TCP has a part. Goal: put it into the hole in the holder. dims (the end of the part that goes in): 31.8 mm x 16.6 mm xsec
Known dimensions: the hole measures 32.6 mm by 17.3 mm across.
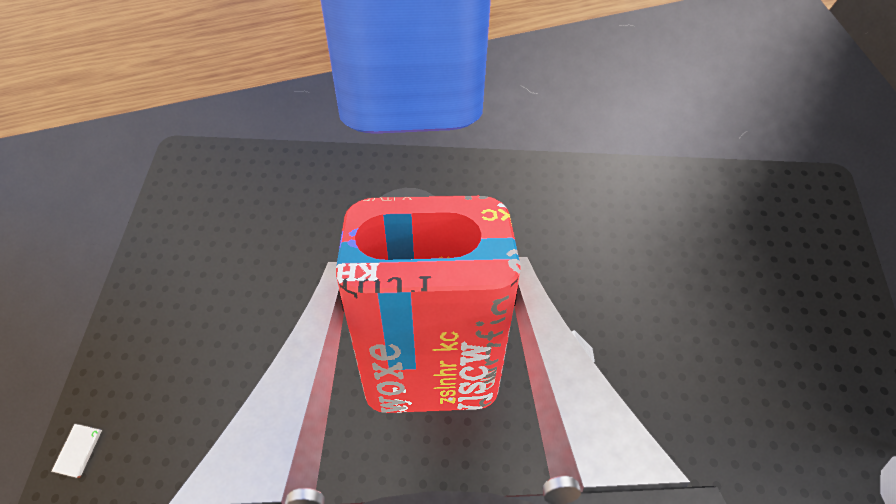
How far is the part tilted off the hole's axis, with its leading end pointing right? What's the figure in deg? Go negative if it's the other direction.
0
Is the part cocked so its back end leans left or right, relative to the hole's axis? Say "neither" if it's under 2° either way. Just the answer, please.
neither
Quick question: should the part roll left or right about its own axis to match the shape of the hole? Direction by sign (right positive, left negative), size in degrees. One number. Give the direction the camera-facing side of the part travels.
-4
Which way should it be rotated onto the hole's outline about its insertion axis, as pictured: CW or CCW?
CW
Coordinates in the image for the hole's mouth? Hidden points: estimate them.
(418, 234)
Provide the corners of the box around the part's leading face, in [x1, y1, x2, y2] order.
[346, 100, 476, 133]
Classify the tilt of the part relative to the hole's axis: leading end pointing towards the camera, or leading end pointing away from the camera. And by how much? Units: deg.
Towards, 1°
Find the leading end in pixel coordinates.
(411, 115)
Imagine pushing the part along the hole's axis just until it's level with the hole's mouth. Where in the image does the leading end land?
(416, 215)
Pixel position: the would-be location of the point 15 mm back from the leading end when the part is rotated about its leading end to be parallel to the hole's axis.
(408, 47)
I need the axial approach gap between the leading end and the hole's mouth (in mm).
29.5 mm
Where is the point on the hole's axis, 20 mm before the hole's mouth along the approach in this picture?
(415, 170)
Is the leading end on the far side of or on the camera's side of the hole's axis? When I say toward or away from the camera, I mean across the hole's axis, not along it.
Far side
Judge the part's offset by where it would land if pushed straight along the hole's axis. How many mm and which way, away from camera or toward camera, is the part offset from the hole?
7.6 mm away from the camera.
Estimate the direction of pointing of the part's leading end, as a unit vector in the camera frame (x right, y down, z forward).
[-0.02, 0.71, 0.70]
